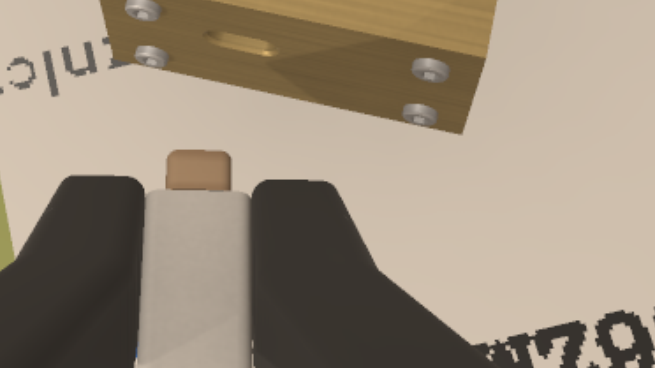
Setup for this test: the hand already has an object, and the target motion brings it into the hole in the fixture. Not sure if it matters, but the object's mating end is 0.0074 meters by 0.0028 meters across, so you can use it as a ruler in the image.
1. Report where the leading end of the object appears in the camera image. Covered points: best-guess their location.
[199, 157]
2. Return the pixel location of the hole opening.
[240, 43]
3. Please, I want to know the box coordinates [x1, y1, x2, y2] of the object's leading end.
[167, 149, 231, 165]
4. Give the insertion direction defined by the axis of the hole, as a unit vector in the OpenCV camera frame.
[0.25, -0.89, 0.39]
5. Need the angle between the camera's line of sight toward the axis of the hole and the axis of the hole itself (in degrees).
69
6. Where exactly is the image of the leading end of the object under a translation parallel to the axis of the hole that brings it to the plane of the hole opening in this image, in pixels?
[229, 39]
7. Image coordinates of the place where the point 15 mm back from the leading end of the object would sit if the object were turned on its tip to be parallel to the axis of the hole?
[166, 285]
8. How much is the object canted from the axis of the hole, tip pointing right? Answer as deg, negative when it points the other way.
-10
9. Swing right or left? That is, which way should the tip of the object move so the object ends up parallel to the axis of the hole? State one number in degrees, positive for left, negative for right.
-10
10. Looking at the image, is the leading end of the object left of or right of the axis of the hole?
Left
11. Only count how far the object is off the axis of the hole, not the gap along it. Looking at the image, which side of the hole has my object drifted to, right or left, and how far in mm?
Left, 1.4 mm
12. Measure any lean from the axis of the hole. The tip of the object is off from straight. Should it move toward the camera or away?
toward
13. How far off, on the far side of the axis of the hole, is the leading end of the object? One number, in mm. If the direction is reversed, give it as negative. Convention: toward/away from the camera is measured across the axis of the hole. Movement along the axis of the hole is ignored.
-0.2
